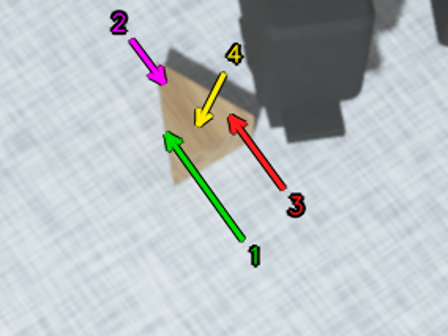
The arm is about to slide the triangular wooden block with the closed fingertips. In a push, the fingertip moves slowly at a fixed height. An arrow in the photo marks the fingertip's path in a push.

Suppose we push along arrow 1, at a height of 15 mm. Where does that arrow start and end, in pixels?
From (242, 238) to (167, 135)

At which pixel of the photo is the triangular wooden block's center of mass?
(194, 125)

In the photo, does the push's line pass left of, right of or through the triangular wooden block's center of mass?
Left of it

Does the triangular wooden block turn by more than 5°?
Yes
